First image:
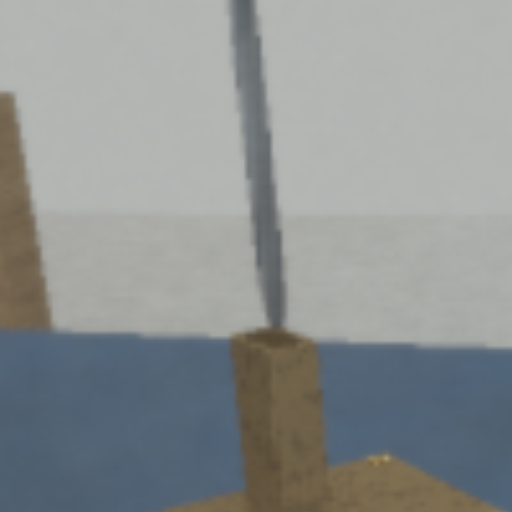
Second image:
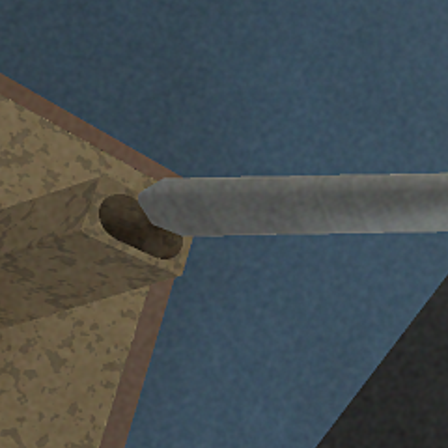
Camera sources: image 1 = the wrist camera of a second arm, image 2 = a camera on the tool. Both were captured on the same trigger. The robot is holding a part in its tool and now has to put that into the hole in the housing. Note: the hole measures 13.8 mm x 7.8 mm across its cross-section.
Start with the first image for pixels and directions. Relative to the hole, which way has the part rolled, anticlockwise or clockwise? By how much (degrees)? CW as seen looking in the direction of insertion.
clockwise, 21°
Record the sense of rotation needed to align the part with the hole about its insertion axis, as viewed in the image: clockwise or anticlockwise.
anticlockwise
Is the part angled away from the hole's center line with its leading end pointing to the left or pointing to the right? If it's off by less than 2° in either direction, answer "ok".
ok
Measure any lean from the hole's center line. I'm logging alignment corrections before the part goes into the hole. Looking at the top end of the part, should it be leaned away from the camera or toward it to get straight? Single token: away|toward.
away
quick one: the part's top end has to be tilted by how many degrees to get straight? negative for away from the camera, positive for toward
-17°
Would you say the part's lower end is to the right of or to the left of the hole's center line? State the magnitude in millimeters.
right, 0.9 mm
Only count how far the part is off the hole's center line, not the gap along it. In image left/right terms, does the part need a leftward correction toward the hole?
Yes
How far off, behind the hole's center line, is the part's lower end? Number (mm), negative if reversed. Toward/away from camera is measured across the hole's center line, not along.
+2.3
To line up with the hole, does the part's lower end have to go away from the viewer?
no
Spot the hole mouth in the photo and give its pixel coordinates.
(272, 338)
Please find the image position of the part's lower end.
(276, 320)
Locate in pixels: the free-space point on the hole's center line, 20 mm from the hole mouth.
(262, 226)
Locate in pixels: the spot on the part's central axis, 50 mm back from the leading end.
(246, 42)
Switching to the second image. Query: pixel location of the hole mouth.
(143, 227)
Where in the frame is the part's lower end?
(150, 208)
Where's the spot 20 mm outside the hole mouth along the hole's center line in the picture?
(250, 193)
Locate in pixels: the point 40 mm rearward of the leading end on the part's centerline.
(403, 203)
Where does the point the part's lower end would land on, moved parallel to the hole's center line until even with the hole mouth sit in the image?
(136, 212)
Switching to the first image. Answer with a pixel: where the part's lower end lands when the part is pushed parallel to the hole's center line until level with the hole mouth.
(277, 334)
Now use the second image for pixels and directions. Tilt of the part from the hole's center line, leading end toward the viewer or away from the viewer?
toward
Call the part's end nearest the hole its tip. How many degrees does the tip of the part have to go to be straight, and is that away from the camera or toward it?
5°, away from the camera
